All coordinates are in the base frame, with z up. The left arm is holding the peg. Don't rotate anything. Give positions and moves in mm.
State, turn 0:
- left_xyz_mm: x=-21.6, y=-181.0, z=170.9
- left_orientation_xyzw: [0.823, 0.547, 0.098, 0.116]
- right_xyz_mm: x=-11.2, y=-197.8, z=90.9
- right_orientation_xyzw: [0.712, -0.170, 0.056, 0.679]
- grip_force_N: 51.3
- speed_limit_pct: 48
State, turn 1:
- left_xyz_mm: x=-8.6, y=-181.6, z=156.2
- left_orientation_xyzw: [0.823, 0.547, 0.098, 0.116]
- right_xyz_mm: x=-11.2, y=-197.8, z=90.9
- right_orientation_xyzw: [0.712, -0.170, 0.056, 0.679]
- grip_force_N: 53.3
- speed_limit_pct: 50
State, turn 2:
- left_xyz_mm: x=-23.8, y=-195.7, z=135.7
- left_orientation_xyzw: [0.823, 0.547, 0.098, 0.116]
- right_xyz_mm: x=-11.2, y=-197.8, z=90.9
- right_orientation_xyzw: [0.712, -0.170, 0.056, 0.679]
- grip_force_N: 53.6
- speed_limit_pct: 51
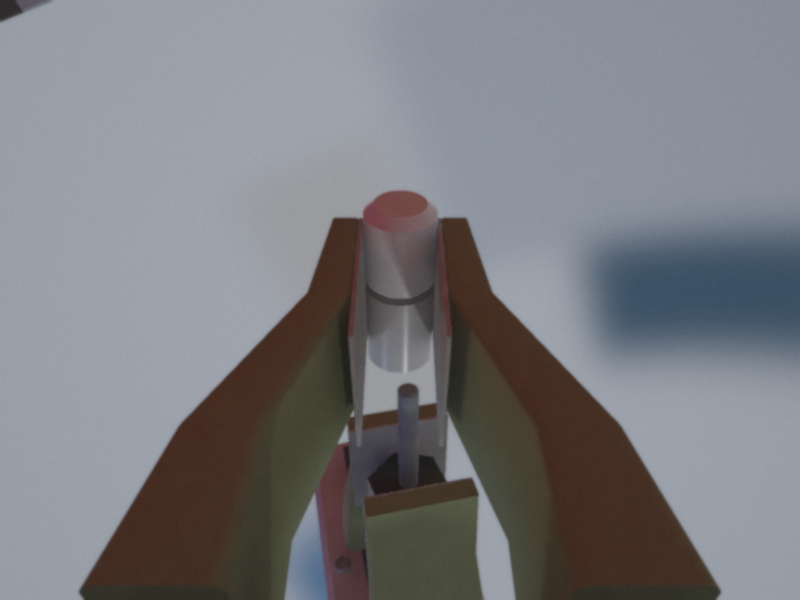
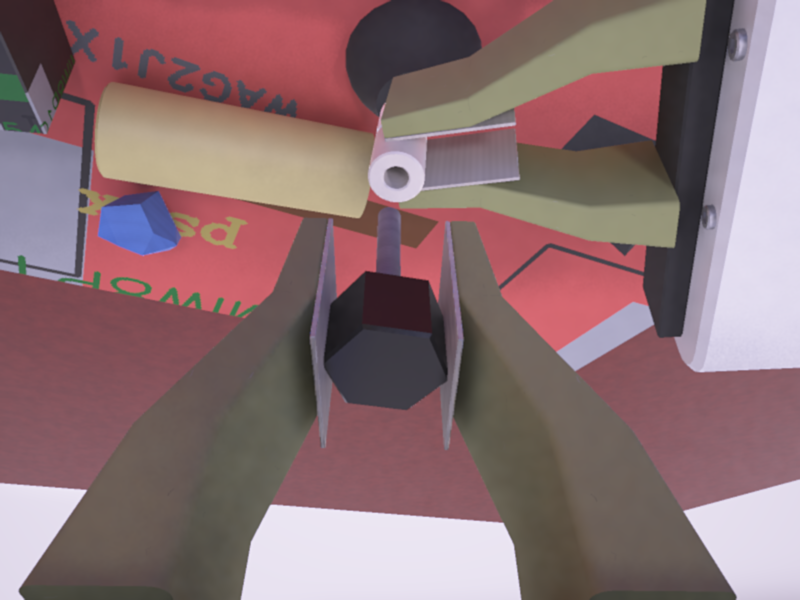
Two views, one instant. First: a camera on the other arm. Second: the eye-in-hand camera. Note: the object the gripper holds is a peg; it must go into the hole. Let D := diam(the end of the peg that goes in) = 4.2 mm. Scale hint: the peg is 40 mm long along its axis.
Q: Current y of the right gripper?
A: -197.8 mm
